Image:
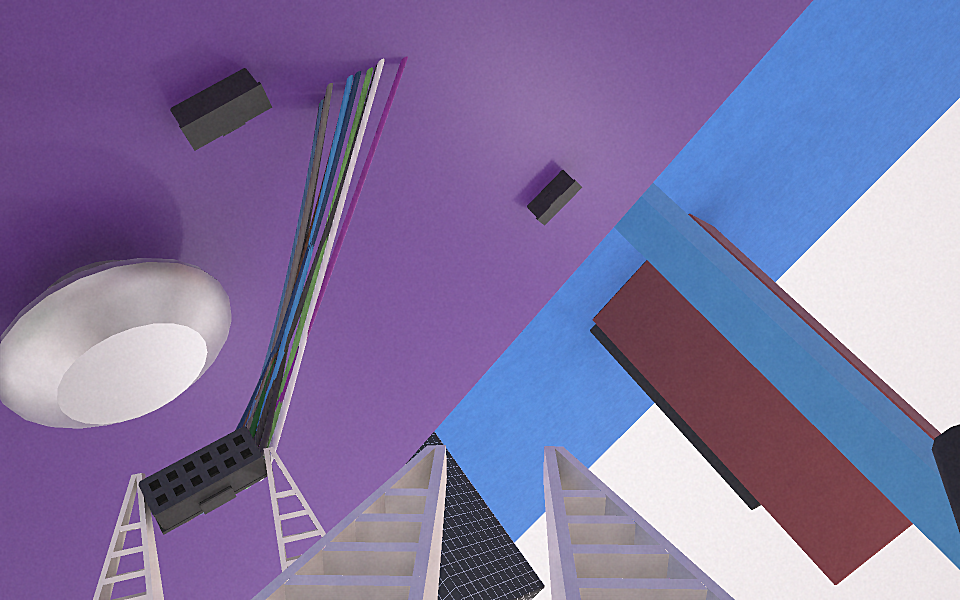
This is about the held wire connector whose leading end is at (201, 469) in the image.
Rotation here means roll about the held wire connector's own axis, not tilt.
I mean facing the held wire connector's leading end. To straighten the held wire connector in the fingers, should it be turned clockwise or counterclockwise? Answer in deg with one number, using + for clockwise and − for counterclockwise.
+18.7

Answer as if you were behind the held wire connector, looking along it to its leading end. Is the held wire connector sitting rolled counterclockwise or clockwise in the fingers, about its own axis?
clockwise
